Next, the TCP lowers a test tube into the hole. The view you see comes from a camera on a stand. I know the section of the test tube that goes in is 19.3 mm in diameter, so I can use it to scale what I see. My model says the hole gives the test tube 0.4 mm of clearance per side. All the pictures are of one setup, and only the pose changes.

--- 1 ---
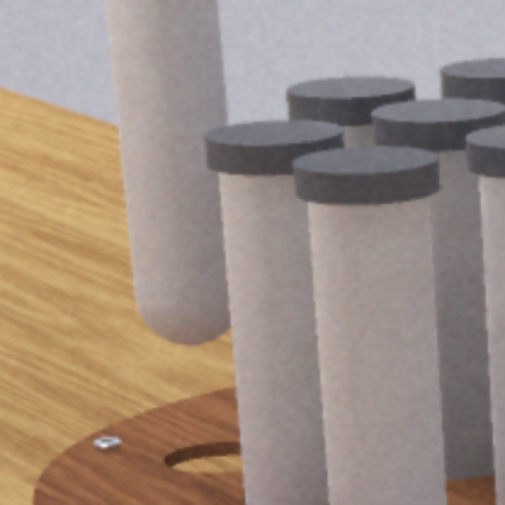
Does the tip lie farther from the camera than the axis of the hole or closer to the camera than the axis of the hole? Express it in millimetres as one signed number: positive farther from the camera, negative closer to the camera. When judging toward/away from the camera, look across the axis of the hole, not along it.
5

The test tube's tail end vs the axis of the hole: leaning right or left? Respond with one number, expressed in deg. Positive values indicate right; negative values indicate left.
0

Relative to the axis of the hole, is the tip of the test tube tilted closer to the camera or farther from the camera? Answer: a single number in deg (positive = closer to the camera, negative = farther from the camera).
0
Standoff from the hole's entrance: 20 mm

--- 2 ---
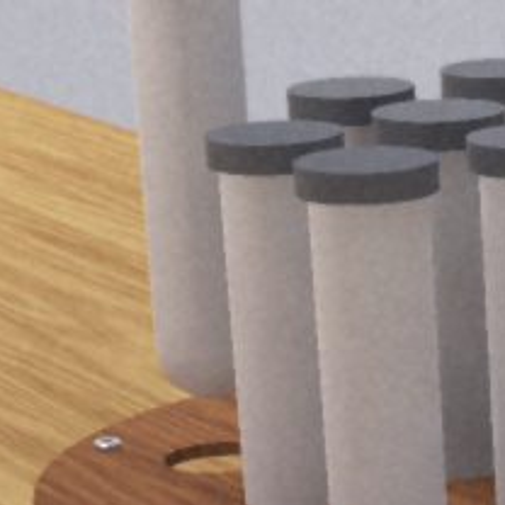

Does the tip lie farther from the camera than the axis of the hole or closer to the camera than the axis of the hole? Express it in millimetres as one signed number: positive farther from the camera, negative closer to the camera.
0

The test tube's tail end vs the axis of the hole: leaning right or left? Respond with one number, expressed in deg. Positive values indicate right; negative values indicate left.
0

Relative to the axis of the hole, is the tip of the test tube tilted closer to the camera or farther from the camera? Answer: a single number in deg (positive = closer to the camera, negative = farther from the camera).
0
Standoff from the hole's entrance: 11 mm

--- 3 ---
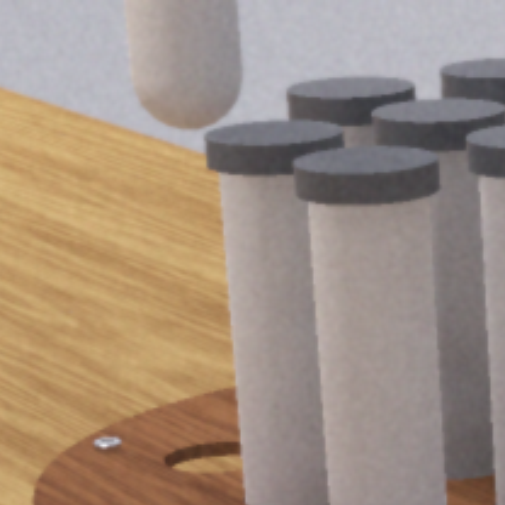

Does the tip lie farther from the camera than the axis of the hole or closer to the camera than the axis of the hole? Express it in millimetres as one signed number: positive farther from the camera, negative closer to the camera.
0

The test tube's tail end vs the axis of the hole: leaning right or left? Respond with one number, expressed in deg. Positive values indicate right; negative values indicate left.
0

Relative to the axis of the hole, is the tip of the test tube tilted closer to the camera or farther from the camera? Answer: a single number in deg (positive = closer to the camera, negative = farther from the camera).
0
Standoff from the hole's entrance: 60 mm

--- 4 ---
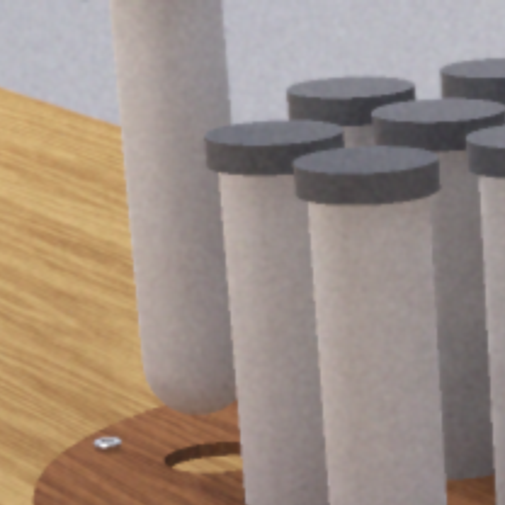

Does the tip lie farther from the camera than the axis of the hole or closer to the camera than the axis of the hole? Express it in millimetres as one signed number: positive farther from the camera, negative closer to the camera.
2

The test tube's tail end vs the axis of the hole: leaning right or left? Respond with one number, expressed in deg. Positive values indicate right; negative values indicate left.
0

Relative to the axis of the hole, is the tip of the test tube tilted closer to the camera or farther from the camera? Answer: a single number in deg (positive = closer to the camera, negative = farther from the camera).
0
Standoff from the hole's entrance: 8 mm

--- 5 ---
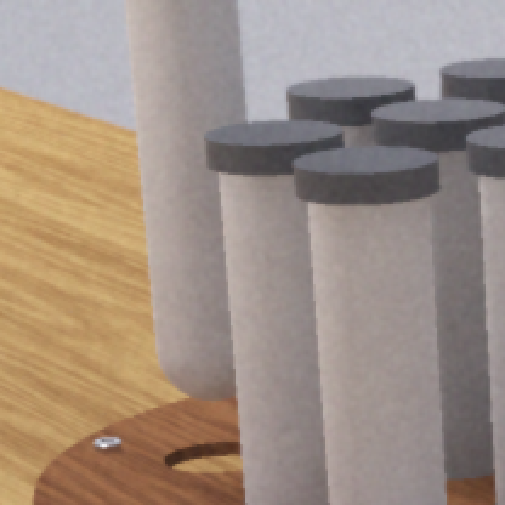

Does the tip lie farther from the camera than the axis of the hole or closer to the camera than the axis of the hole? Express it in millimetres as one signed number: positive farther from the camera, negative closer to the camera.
0

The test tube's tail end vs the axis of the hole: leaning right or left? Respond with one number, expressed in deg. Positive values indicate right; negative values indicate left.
0

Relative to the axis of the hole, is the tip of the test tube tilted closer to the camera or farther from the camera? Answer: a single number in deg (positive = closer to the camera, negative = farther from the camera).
0
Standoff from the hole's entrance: 11 mm

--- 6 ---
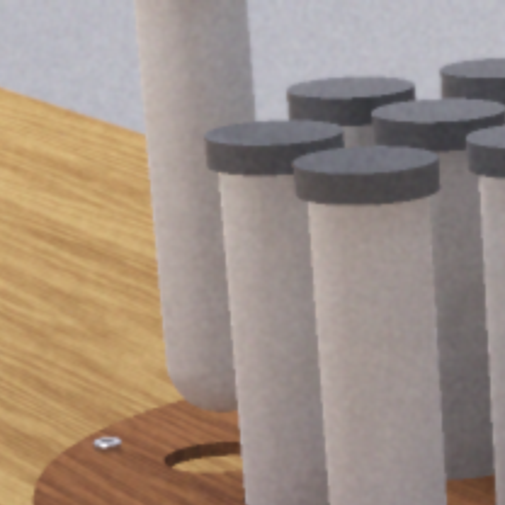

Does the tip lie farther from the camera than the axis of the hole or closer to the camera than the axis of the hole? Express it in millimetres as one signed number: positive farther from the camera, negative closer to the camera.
-1

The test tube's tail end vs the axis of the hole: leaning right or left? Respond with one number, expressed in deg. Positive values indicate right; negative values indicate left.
0

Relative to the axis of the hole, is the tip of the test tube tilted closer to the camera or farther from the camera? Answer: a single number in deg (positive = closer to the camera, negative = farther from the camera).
0
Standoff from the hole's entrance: 9 mm

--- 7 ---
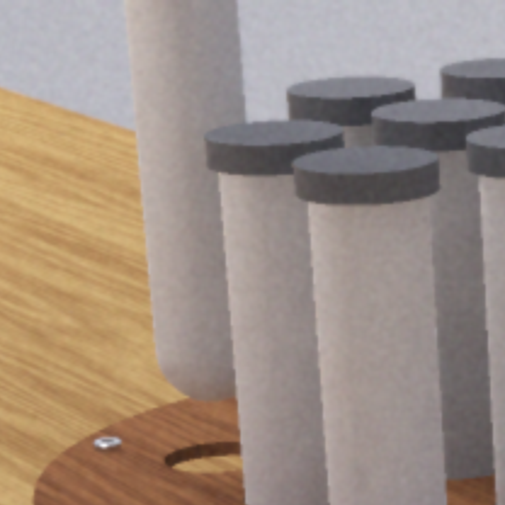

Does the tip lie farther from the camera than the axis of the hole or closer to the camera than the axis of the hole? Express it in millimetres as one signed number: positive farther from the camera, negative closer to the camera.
0

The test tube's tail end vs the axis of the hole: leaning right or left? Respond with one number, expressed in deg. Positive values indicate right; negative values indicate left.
0

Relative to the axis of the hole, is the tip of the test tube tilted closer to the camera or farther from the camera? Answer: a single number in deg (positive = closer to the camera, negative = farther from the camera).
0
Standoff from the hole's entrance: 11 mm

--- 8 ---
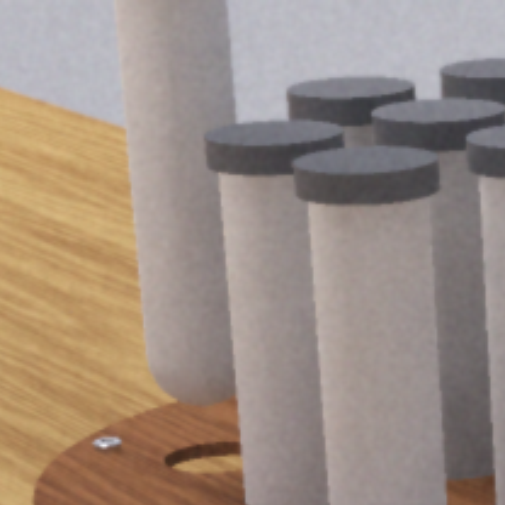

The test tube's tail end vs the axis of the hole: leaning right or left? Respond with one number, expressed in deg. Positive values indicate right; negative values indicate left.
0

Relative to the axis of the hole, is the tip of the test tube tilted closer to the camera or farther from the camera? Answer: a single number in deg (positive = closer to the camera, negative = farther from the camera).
0
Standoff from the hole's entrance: 10 mm
